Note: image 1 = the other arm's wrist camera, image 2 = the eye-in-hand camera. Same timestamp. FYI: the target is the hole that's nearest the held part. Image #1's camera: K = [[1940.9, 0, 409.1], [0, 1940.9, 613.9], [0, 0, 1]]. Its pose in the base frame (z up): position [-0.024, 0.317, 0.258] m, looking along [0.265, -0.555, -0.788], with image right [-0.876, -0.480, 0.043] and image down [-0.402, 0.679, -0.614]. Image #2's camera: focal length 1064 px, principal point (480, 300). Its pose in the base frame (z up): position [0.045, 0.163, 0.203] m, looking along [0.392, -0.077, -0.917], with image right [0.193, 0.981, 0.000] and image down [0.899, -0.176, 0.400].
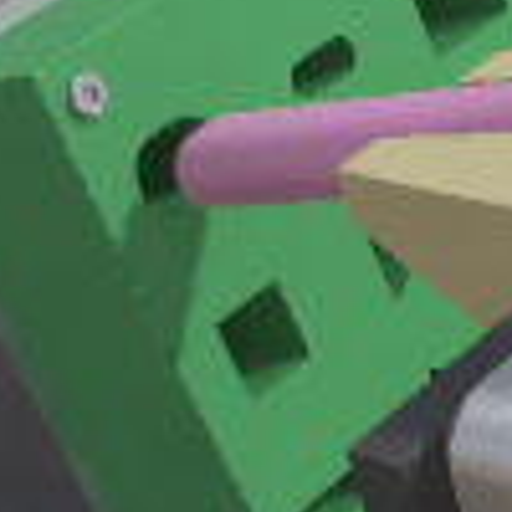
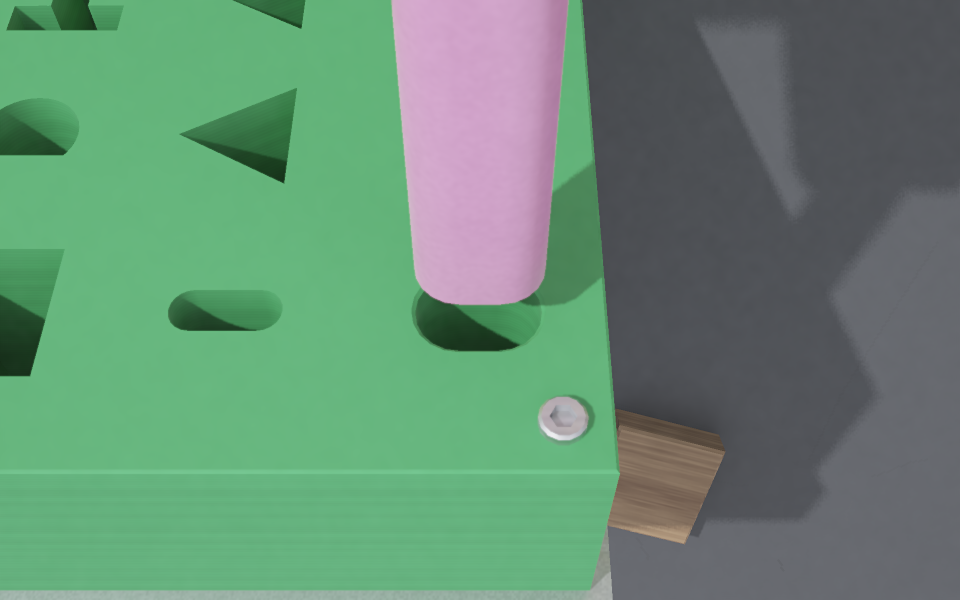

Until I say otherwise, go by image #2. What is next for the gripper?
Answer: It's lined up and straight, so slide it straight in.
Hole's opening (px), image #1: (180, 165)
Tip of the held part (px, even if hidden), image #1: (216, 162)
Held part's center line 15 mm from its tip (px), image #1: (291, 155)
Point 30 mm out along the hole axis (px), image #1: (330, 150)
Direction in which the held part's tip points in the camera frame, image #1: [-0.67, -0.12, 0.73]
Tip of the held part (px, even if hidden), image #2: (479, 268)
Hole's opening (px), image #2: (478, 310)
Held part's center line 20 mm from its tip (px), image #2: (479, 134)
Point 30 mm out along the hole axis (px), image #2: (478, 118)
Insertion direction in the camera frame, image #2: [0.00, 0.56, 0.83]
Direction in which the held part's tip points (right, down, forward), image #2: [0.00, 0.56, 0.83]
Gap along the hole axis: 7.9 mm
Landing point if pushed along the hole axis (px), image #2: (480, 310)
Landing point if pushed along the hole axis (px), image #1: (179, 165)
